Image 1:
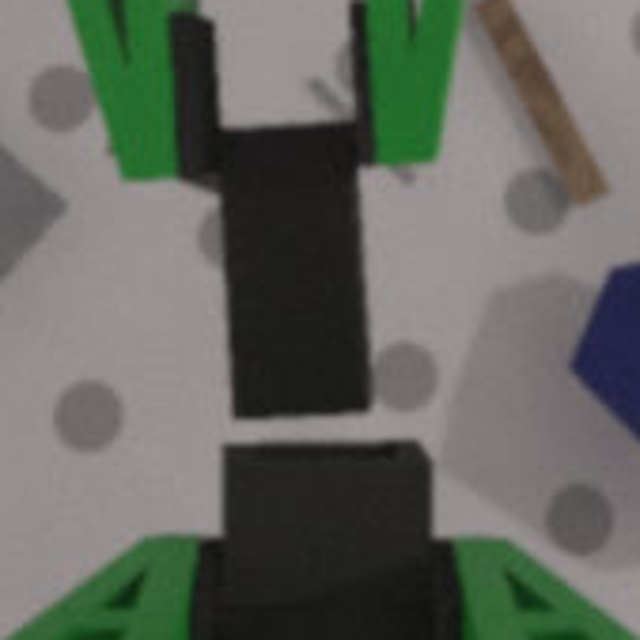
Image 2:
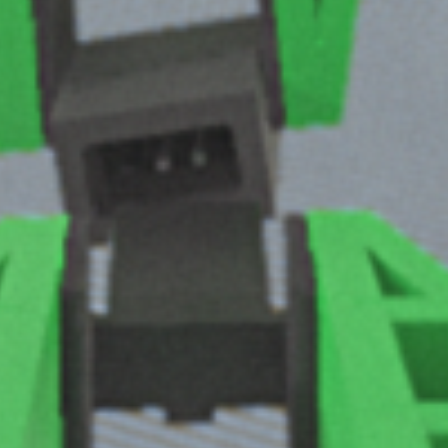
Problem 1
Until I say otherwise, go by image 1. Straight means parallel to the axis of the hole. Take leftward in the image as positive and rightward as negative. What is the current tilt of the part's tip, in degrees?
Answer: -4°
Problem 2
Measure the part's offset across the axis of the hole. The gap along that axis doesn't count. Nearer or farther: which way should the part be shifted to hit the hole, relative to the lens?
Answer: Nearer
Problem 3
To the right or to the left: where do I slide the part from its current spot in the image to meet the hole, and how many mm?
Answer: To the right, 1.8 mm
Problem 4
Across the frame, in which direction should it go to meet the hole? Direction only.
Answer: right
